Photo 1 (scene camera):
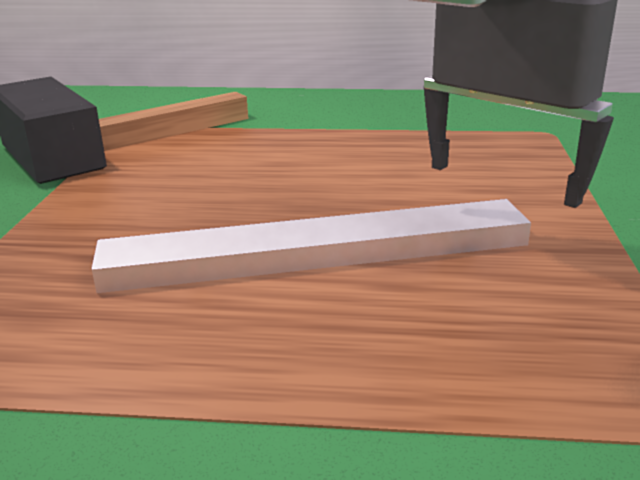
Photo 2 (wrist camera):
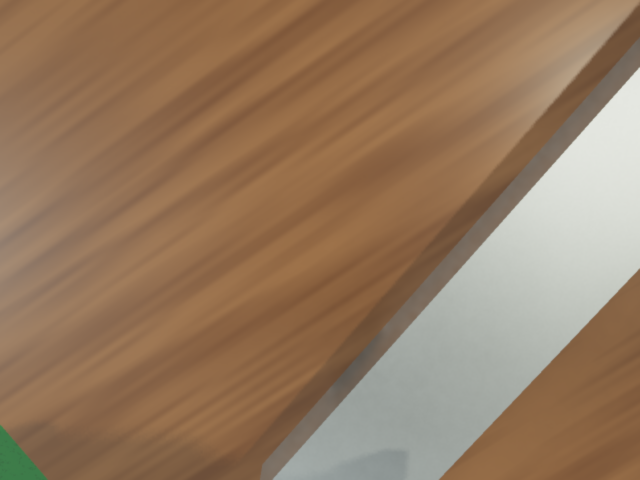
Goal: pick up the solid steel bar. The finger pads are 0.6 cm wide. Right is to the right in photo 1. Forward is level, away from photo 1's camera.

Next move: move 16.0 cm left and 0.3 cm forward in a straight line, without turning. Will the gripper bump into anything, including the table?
No
